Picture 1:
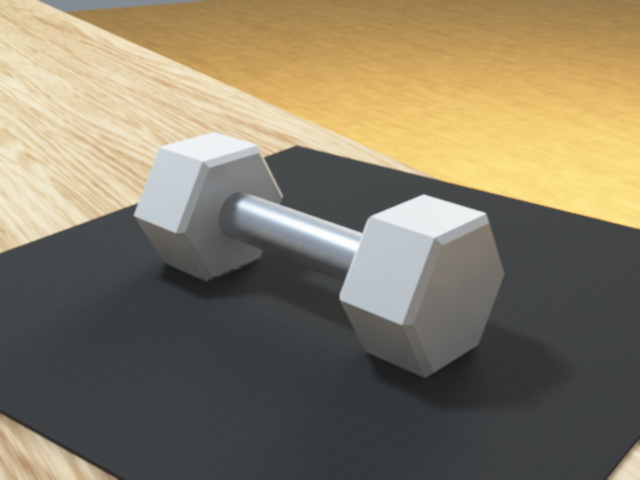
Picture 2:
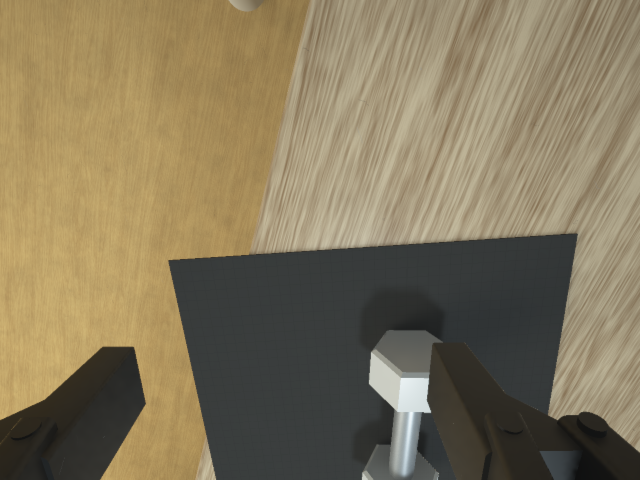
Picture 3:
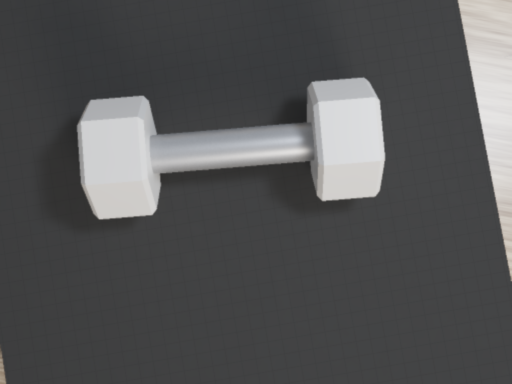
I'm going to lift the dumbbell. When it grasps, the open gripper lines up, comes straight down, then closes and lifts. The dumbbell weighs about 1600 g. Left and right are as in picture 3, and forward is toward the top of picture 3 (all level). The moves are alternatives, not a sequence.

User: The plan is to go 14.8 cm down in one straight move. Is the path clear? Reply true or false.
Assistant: true

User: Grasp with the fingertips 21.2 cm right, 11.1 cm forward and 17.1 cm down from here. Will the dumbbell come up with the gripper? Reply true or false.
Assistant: false
